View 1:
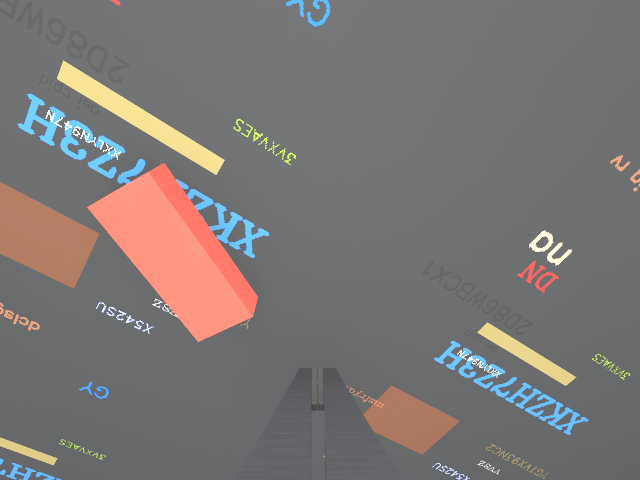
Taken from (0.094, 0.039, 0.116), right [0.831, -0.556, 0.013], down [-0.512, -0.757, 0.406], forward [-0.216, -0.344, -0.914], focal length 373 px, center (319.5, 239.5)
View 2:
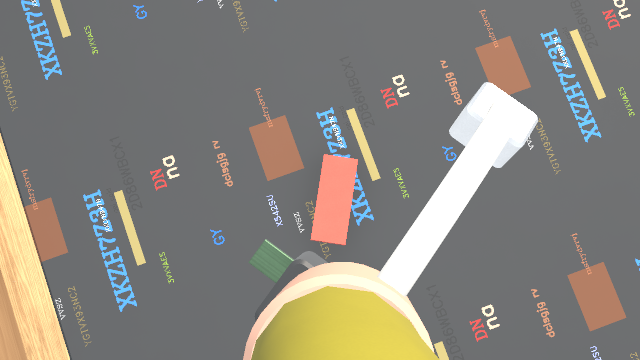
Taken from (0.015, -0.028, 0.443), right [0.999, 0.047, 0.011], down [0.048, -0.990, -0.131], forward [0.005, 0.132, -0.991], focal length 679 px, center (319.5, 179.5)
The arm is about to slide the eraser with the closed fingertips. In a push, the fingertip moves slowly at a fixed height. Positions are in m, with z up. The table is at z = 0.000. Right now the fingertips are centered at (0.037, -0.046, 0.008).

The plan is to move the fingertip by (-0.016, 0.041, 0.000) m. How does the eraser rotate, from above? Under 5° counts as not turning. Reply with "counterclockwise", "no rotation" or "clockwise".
clockwise

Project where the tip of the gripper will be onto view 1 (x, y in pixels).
(212, 316)

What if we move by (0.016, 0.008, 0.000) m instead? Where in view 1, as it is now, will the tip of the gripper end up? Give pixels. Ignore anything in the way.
(341, 337)

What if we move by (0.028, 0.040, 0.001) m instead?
(318, 255)

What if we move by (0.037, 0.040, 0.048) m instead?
(361, 337)
